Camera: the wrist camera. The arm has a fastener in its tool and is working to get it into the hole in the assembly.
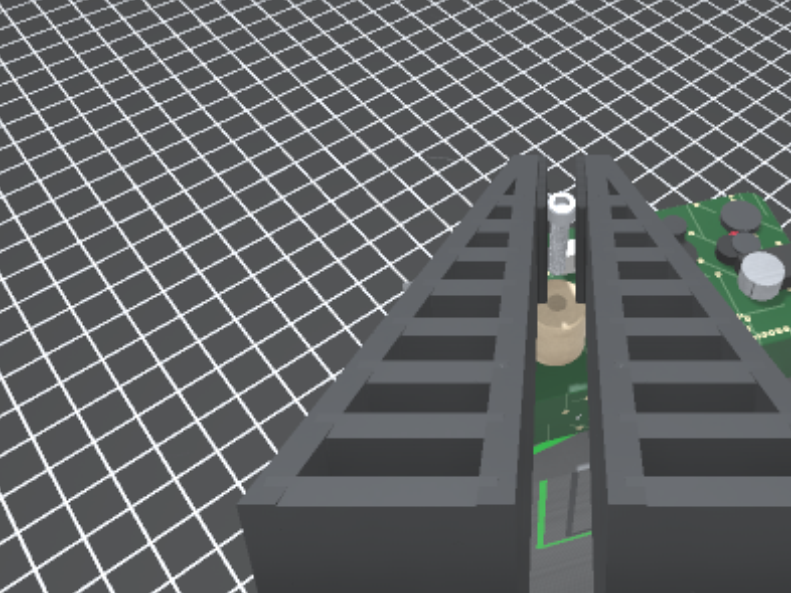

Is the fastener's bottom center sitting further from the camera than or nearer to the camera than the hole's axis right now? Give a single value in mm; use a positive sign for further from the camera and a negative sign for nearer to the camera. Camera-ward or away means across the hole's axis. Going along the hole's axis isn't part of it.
5.3
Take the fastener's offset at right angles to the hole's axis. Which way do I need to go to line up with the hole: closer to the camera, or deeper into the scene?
Closer to the camera.
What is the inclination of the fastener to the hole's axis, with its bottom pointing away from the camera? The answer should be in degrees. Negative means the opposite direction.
1.2
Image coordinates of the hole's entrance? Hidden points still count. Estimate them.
x=556, y=302
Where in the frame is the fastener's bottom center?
x=556, y=268
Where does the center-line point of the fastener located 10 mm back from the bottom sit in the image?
x=559, y=230
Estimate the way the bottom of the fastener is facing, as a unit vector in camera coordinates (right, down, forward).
[-0.06, 0.69, 0.73]
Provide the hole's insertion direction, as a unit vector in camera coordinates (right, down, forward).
[-0.04, 0.70, 0.71]
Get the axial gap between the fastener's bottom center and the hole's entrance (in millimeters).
2.3
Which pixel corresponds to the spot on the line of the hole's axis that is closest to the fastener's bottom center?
x=557, y=294
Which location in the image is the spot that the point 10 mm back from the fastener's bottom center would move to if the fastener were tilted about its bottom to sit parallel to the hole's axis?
x=558, y=229
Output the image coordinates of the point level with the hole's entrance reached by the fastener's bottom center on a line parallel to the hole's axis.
x=555, y=276
